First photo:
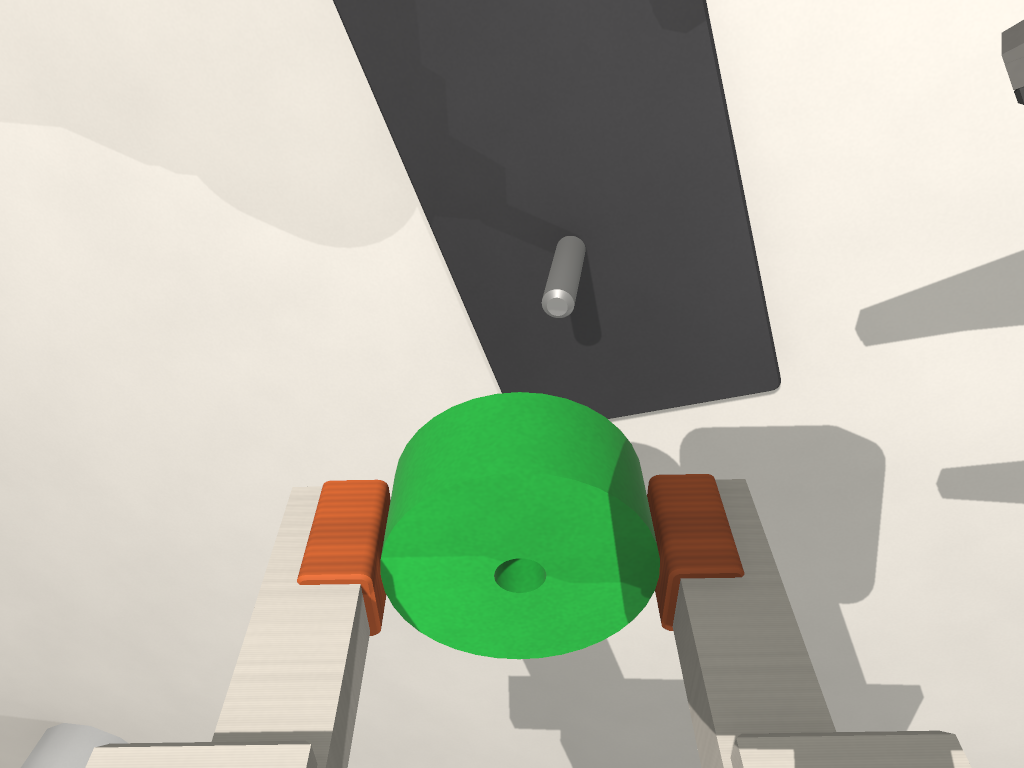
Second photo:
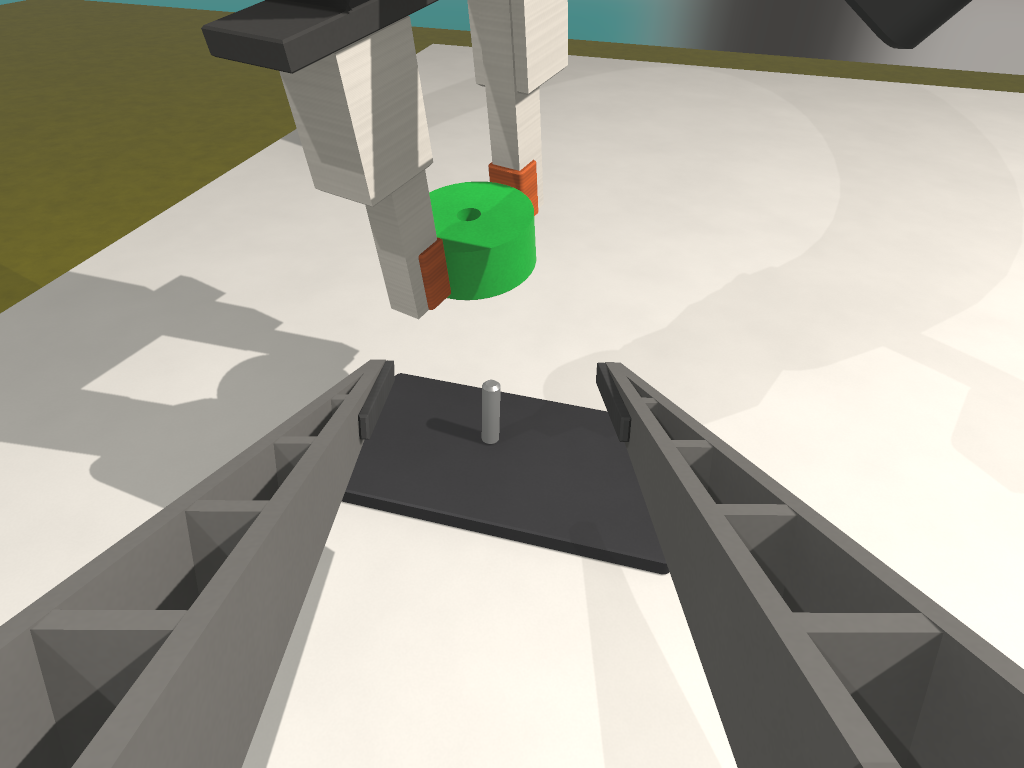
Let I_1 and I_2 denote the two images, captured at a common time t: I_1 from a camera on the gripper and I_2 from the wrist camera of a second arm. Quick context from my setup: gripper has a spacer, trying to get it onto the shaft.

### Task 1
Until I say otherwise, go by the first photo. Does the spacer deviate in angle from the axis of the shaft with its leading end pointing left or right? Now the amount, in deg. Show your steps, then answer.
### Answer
Leading end at [518, 490]
10 mm back along its center line: [519, 534]
If it were straight, that would be at [508, 533]
The difference has a component of 10.8 px right
At about 6.36 px/mm, that's 10.8 / 6.36 = 1.7 mm
Its tail end leans asin(1.7 / 10) = 10° that way, so its leading end points left
=> Left, 10°
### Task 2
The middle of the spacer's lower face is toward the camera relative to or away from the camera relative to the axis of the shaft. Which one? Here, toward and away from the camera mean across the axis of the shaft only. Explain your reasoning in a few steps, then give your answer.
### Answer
The first photo: leading end at [518, 490], shaft at [557, 306]
The second photo: leading end at [474, 262], shaft at [491, 383]
Let g be the gap along the axis, d the offset away from the first photo's camera, and s the offset to the right in the first photo
s ≈ 0.8 mm
In the first photo it looks 31.2 mm out along the axis: 0.51 g + 0.86 d = 31.2
In the second photo it looks 40.6 mm out along the axis: 0.79 g + 0.43 d - 0.44 s = 40.6
Solving: g = 47.4 mm, d = 8.2 mm
=> Away
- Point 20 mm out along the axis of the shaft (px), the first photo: [544, 359]
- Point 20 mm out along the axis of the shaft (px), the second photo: [492, 338]
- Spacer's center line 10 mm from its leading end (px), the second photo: [471, 236]
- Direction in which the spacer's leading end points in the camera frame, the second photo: [0.07, 0.70, 0.71]
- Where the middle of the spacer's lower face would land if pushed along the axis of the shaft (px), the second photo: [474, 374]
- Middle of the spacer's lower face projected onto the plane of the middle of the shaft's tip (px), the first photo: [553, 339]
